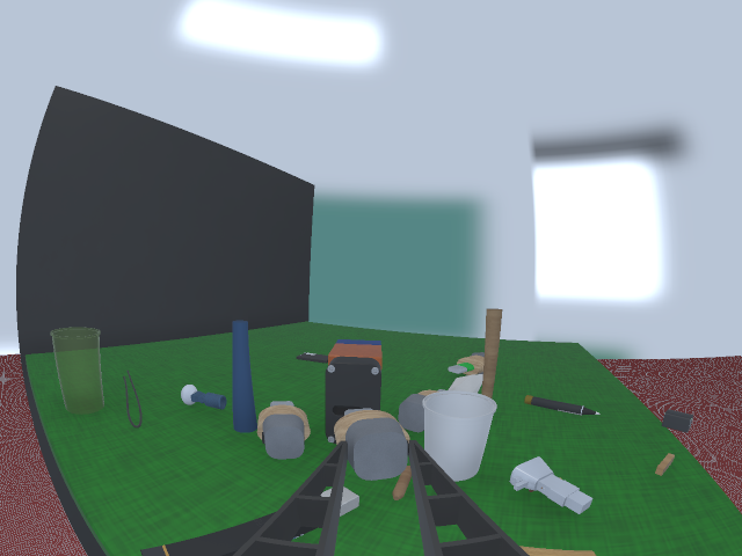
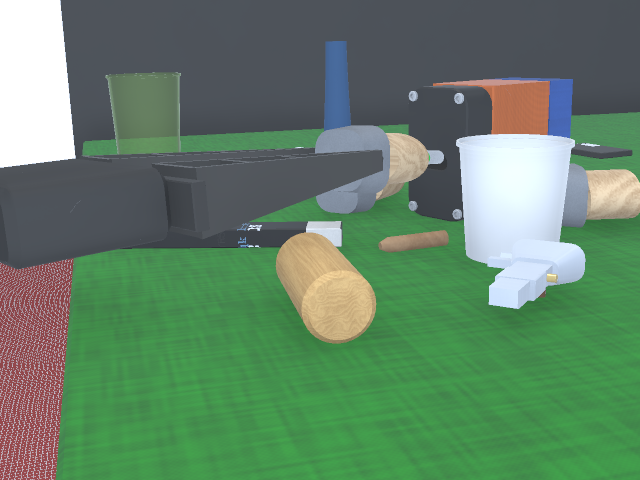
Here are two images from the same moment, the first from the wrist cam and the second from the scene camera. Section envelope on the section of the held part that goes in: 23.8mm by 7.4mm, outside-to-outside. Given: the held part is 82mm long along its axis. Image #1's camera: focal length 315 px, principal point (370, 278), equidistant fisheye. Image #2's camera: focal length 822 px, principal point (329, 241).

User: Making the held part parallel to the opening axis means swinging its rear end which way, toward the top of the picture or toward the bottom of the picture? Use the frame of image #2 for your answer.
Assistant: Down
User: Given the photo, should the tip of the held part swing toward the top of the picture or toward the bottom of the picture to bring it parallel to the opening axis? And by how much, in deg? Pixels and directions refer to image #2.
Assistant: 3° up
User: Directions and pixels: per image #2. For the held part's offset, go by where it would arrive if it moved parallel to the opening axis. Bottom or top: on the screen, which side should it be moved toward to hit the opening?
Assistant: bottom
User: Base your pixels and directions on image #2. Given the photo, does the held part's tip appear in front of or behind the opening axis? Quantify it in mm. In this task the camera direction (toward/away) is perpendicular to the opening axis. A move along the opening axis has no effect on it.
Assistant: 11.4 mm in front
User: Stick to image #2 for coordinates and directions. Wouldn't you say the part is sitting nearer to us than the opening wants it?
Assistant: Yes
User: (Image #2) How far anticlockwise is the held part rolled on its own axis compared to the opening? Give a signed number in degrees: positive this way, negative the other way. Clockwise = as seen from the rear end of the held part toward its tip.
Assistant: +3
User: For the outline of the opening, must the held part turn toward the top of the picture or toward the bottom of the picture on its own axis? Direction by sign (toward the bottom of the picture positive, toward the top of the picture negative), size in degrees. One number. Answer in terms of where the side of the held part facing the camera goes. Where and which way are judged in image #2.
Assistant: +3
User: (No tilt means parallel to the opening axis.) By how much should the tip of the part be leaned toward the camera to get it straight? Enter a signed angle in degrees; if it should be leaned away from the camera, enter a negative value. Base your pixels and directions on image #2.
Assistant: 12°
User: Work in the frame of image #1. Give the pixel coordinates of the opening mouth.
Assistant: (347, 411)
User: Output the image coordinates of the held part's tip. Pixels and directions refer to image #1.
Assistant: (358, 412)
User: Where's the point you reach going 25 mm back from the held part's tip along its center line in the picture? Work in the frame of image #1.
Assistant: (364, 423)
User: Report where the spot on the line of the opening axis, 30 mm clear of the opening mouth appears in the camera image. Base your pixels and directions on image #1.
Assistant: (343, 426)
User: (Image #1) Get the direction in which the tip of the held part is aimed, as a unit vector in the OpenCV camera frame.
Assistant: [-0.19, 0.10, 0.98]
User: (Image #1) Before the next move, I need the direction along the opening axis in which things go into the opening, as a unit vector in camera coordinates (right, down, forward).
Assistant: [0.01, 0.01, 1.00]
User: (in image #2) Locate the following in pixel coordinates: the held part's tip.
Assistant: (426, 156)
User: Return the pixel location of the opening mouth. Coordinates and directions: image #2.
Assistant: (430, 161)
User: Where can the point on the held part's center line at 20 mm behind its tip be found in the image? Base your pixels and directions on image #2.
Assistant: (407, 157)
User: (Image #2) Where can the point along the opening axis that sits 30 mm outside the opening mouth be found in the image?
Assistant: (394, 167)
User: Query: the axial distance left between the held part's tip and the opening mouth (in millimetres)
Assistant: 14.3
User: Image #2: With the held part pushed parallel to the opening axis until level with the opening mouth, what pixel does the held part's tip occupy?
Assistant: (443, 154)
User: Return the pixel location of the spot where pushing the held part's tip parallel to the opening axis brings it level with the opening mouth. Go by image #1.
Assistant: (359, 406)
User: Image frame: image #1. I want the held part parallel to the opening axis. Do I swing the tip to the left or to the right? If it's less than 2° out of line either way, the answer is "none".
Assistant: Right
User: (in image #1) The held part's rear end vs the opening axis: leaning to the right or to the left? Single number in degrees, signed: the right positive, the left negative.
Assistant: +10
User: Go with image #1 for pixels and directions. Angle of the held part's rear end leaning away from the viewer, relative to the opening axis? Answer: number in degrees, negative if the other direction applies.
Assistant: -7
